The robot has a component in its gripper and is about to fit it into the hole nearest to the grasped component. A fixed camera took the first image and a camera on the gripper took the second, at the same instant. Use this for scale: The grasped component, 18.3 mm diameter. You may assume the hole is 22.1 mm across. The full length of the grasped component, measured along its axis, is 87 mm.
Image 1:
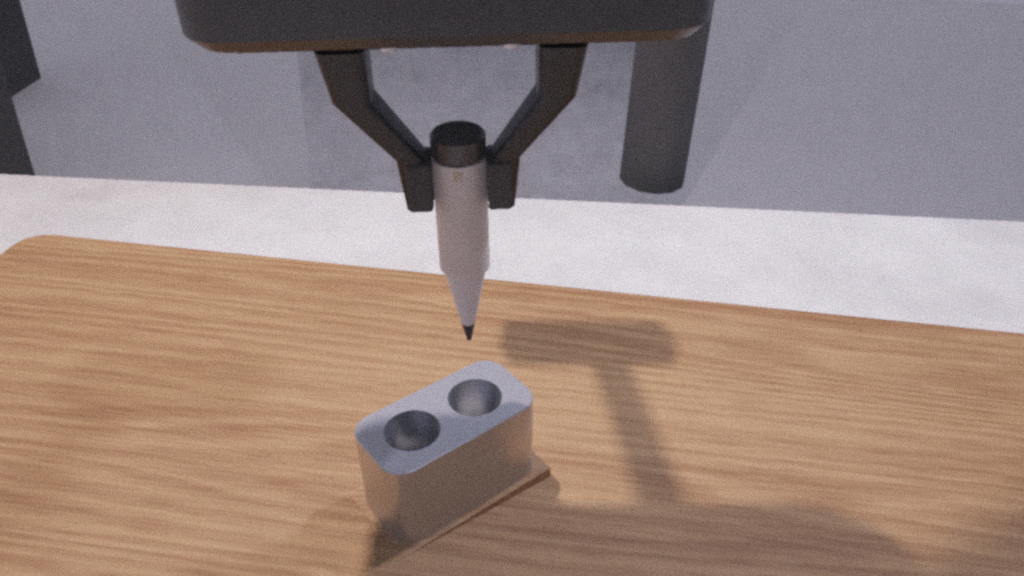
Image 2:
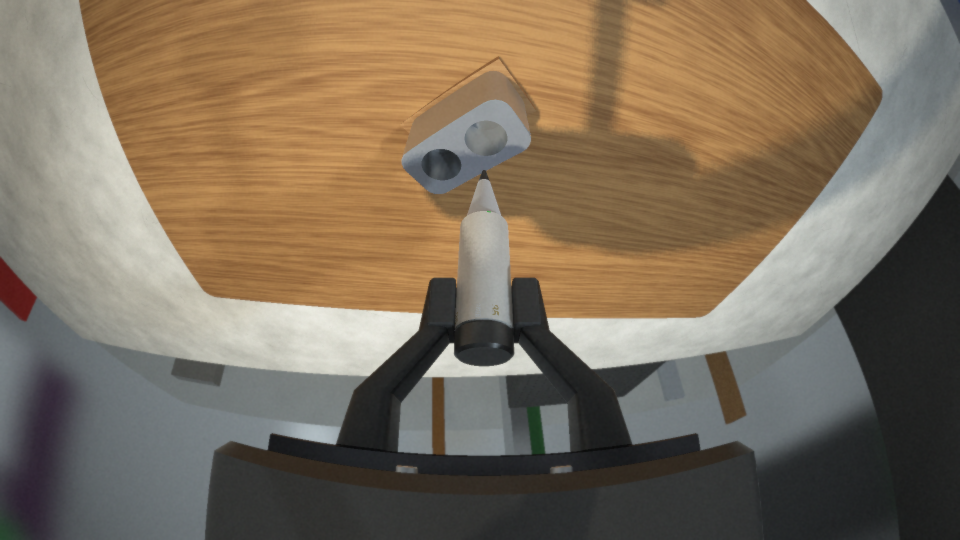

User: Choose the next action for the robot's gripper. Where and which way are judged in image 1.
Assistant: It's lined up and straight, so push it straight in.
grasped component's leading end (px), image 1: (469, 339)
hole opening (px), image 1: (474, 397)
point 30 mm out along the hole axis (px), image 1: (471, 339)
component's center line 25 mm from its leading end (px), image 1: (466, 286)
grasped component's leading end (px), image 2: (484, 171)
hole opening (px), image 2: (486, 138)
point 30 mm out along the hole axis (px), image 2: (486, 174)
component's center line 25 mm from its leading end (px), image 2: (484, 210)
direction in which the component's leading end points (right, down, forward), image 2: [0.00, -0.82, 0.58]
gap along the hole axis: 29.3 mm
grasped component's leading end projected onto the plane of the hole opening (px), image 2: (484, 137)
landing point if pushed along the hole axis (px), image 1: (472, 395)
